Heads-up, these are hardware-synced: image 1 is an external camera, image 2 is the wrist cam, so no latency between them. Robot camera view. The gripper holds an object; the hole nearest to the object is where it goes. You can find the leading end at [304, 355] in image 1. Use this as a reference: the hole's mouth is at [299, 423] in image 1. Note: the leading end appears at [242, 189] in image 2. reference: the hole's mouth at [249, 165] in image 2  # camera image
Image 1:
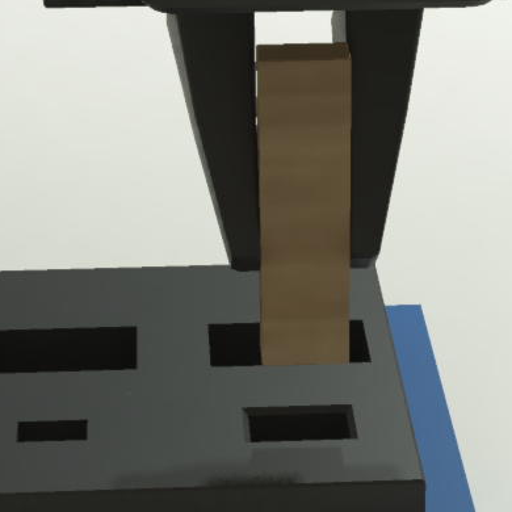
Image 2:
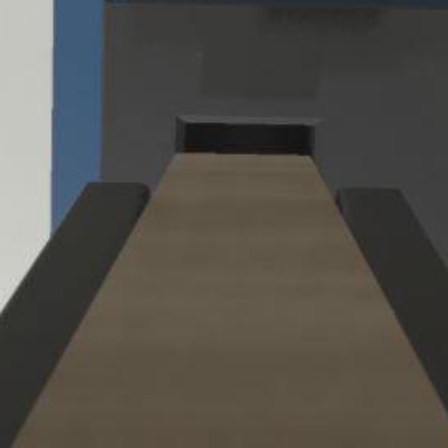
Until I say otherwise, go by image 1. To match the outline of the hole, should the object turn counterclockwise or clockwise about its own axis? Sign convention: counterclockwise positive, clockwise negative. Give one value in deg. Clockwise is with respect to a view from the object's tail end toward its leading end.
0
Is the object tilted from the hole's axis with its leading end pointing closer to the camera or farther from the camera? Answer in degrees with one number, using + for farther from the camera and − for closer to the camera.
0
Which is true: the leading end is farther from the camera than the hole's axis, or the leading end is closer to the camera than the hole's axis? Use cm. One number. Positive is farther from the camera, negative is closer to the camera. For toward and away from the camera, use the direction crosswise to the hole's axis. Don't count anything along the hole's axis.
0.00
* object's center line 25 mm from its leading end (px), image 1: [303, 226]
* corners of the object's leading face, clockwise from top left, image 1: [260, 346], [345, 343], [348, 364], [262, 367]
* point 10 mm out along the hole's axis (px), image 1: [299, 374]
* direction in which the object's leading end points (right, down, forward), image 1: [0.01, 0.87, 0.49]
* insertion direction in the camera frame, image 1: [0.00, 0.87, 0.49]
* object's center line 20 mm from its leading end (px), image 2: [241, 248]
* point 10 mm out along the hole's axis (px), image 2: [249, 182]
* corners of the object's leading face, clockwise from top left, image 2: [176, 152], [309, 155], [307, 227], [174, 224]
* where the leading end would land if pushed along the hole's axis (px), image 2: [242, 165]
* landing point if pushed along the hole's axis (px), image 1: [304, 422]
